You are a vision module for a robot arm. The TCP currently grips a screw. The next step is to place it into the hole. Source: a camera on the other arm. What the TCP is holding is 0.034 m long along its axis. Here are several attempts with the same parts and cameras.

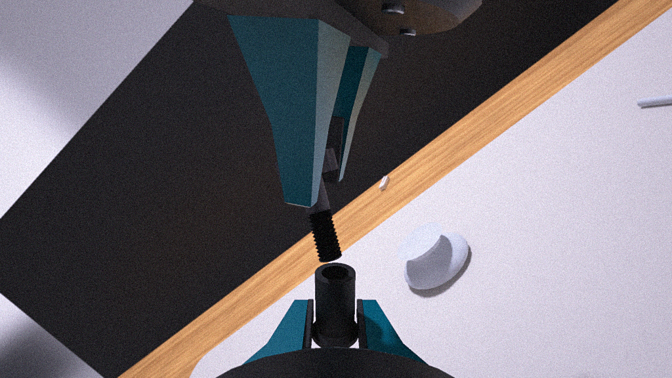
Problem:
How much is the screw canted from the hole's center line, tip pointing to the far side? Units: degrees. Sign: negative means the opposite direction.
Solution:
-13
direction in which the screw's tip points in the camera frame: [0.25, 0.97, 0.07]

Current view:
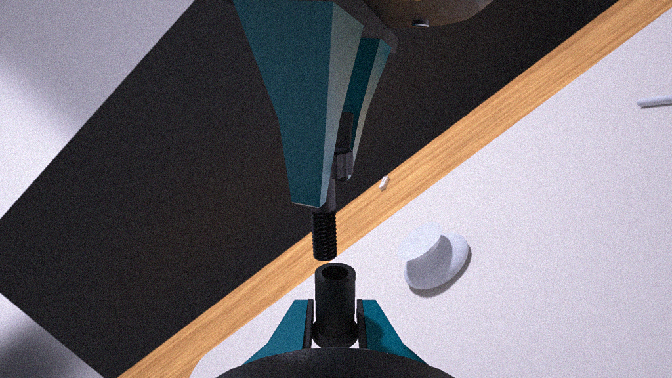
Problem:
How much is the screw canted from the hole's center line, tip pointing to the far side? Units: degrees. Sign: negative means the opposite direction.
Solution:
-1
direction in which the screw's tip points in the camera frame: [0.03, 0.96, 0.27]

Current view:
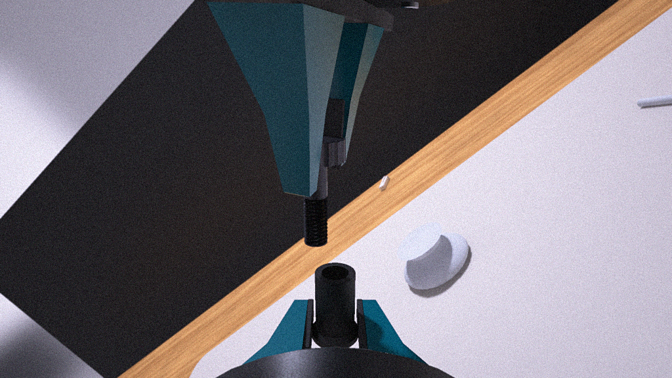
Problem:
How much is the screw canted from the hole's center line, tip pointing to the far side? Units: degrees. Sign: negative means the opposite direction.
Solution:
0
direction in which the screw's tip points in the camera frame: [0.00, 0.96, 0.29]

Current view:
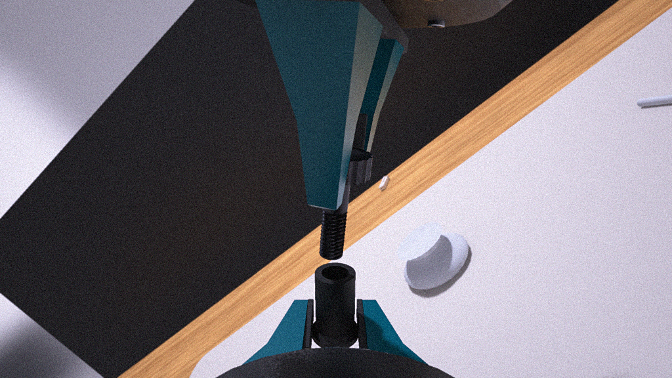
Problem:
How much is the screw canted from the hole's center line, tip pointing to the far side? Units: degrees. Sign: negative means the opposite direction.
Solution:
4
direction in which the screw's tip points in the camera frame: [-0.08, 0.94, 0.34]

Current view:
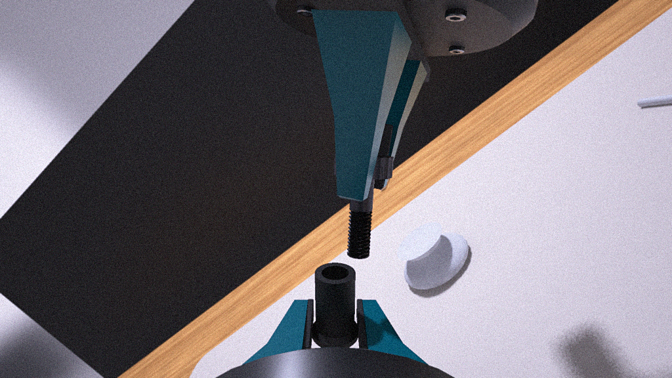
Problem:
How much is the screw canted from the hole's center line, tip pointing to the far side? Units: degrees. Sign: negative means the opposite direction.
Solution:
-7
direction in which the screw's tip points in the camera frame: [-0.05, 0.99, 0.16]

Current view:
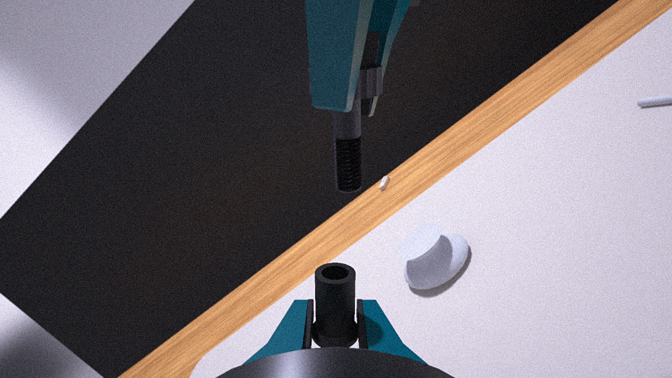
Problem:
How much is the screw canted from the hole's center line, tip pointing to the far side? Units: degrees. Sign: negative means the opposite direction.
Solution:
9
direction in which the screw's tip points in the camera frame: [0.04, 0.90, 0.43]

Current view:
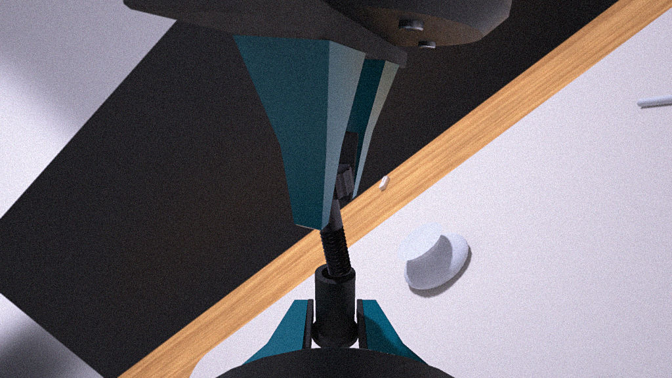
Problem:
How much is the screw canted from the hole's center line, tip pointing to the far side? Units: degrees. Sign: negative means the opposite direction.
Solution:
1
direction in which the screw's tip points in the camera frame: [0.19, 0.94, 0.29]

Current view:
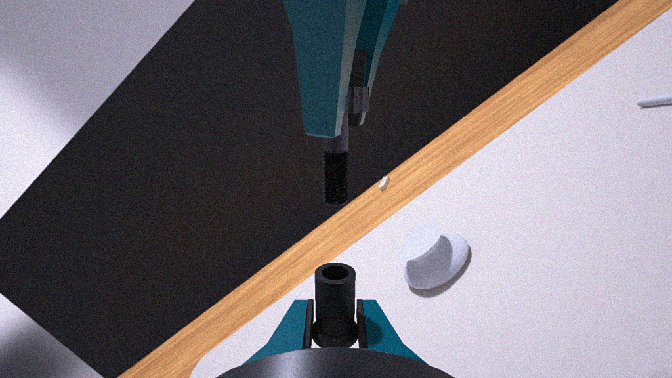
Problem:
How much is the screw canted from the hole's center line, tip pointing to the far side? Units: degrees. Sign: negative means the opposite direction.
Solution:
0
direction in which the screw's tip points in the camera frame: [0.00, 0.96, 0.29]
